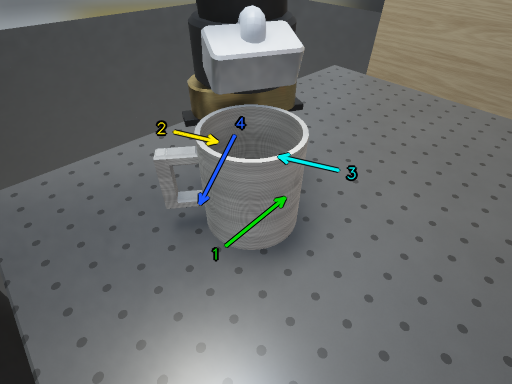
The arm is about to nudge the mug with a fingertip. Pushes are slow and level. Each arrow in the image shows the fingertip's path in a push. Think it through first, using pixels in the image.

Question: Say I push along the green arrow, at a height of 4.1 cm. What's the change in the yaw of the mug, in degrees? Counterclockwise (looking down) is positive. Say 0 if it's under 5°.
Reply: Center of mass: [243, 183]
Path: [226, 245] to [284, 198]
Looking along the push, its line passes 3.7 cm right of the center of mass.
Pushing on the right turns it counterclockwise.
Answer: 31
